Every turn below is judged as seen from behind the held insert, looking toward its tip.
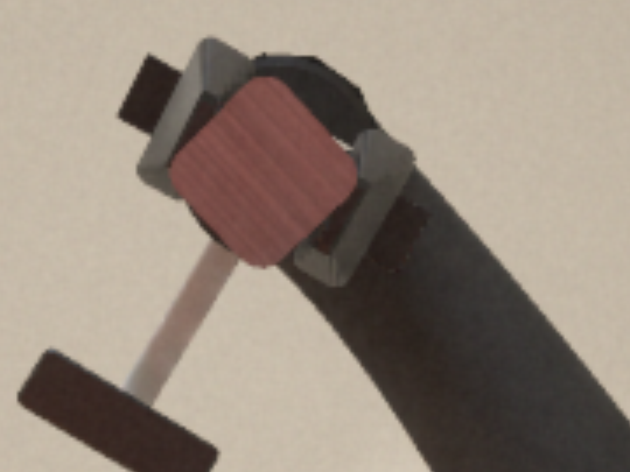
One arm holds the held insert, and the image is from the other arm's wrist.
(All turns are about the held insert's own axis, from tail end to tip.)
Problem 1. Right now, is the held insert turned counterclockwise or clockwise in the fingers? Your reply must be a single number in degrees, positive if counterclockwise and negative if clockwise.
18
